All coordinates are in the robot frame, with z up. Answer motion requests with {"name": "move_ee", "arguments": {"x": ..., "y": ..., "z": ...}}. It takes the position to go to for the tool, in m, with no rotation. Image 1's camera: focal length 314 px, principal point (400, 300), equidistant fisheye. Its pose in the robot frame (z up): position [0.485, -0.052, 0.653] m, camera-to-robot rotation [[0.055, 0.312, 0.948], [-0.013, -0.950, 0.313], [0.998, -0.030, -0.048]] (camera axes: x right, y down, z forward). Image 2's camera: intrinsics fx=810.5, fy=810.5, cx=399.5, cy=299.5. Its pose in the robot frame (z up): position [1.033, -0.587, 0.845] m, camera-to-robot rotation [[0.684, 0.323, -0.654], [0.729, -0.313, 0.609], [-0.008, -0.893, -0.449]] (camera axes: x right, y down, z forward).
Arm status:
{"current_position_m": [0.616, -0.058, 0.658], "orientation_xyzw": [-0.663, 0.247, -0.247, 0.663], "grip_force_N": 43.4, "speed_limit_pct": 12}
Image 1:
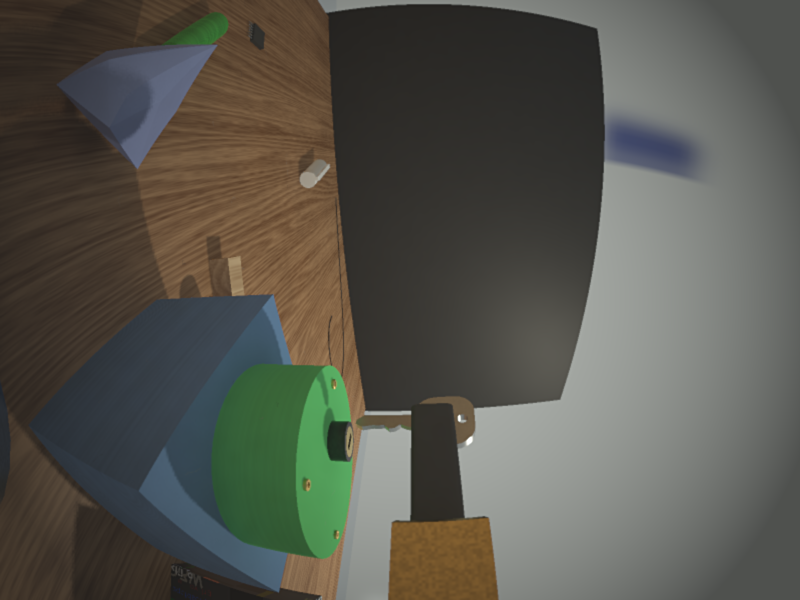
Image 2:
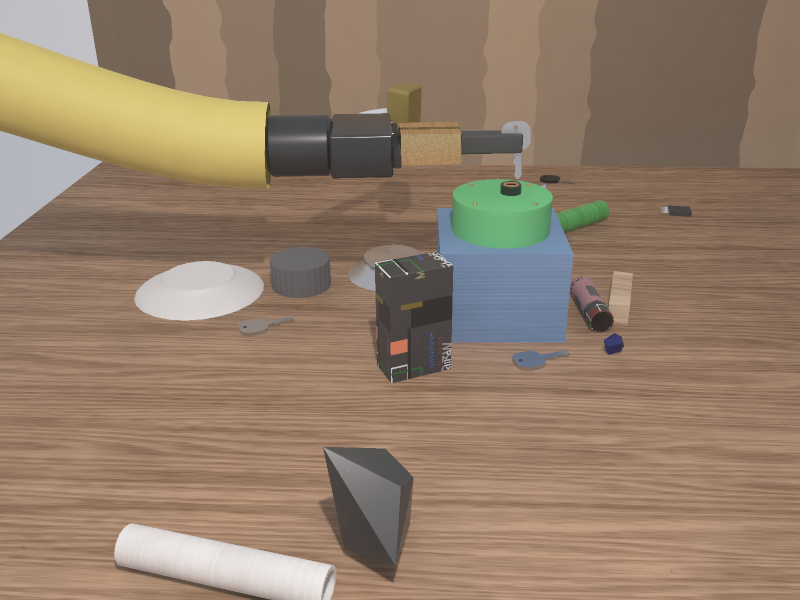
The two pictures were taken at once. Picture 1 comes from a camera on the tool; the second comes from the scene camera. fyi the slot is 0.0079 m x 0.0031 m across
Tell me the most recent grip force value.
43.4 N

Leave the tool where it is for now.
{"name": "move_ee", "arguments": {"x": 0.616, "y": -0.058, "z": 0.658}}
